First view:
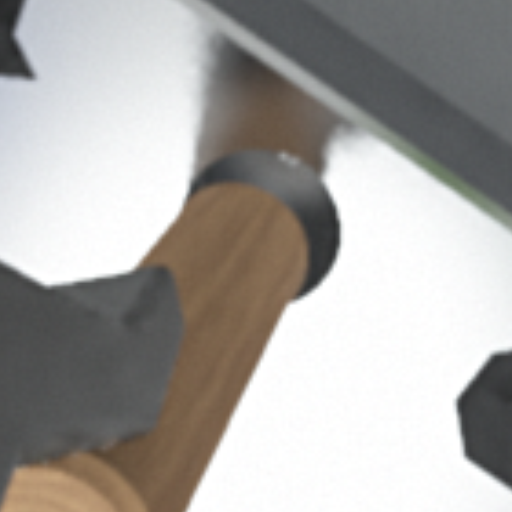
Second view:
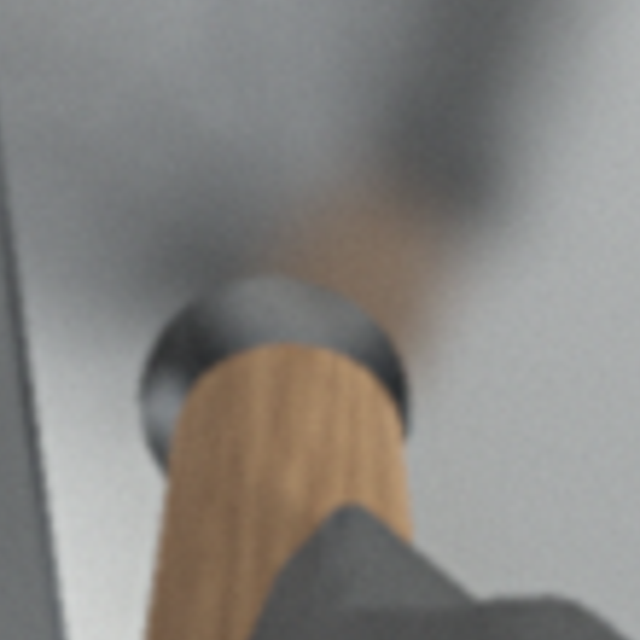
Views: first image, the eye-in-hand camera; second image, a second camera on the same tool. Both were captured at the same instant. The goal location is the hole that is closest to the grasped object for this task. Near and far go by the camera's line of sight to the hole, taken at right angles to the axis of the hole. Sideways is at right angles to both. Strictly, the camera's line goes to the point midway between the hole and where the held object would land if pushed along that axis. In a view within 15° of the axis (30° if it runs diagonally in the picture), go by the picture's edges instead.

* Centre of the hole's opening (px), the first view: [259, 231]
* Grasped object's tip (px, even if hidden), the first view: [239, 247]
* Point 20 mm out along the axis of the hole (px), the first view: [236, 287]
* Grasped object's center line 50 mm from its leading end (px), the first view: [113, 443]
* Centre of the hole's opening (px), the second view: [275, 407]
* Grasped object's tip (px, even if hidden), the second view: [288, 443]
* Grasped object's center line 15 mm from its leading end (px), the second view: [286, 525]
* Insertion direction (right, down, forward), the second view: [-0.07, -0.29, 0.95]
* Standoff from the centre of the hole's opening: 5 mm
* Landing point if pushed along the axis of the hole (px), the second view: [293, 421]
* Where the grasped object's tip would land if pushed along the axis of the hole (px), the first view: [245, 233]
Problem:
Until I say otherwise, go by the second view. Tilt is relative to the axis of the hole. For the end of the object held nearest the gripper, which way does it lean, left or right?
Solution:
right
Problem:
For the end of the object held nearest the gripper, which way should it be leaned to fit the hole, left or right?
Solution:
left
